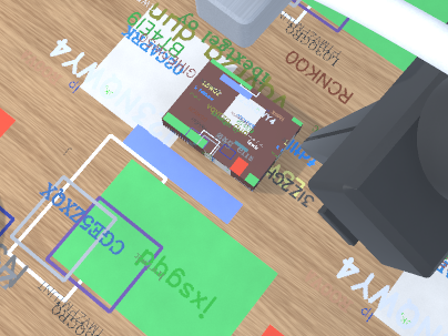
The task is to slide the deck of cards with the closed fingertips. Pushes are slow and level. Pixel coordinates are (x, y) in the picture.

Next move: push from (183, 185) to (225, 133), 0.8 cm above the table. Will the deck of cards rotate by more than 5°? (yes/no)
no
